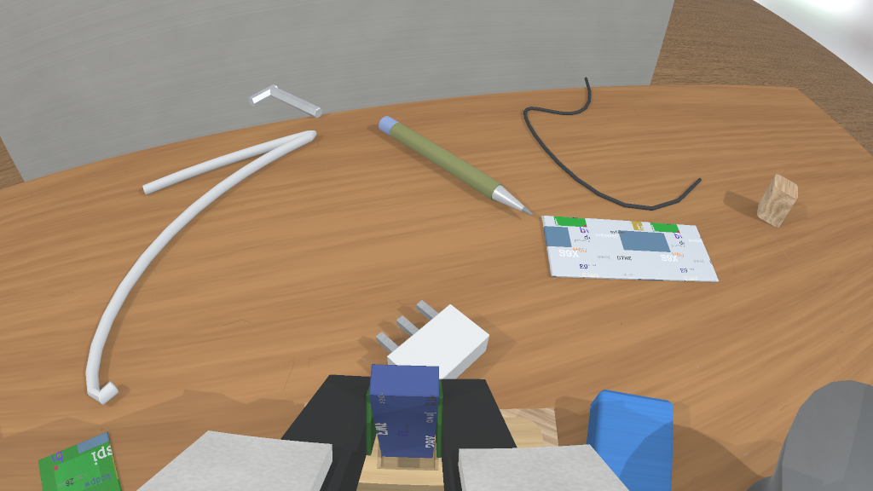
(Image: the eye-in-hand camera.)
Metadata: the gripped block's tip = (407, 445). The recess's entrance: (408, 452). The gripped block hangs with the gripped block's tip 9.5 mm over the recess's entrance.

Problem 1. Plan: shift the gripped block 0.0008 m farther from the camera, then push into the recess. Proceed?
Yes. It's already straight, so go ahead.
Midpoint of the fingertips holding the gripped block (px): (406, 405)
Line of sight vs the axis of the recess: 18°
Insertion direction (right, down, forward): [-0.04, 0.67, 0.74]
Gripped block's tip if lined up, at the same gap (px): (407, 443)
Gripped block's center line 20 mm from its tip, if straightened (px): (406, 424)
